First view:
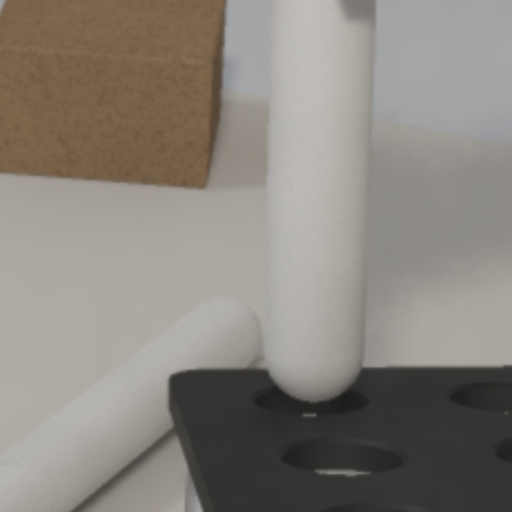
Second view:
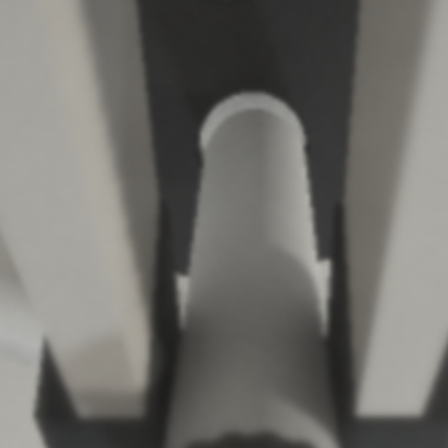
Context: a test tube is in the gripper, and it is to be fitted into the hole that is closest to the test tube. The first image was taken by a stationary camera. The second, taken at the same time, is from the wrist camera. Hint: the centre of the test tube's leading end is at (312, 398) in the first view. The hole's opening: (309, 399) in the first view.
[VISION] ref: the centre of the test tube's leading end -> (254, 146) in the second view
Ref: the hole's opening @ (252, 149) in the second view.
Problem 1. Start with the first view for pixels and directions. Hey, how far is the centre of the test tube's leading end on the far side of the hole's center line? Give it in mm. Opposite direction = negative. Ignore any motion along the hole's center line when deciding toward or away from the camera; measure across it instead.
-0.3
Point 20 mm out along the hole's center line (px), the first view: (313, 269)
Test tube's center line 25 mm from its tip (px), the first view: (317, 235)
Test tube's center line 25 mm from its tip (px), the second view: (254, 203)
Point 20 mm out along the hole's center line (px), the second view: (251, 193)
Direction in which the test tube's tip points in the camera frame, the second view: [-0.02, -0.59, 0.81]
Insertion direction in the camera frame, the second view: [-0.02, -0.59, 0.81]
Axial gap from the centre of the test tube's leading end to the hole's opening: 0.2 mm
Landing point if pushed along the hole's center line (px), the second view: (254, 145)
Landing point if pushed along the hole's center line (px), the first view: (312, 399)

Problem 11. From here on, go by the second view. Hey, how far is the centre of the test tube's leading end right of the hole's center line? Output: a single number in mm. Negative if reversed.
0.4

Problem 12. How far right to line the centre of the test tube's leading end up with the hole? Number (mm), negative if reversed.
-0.4
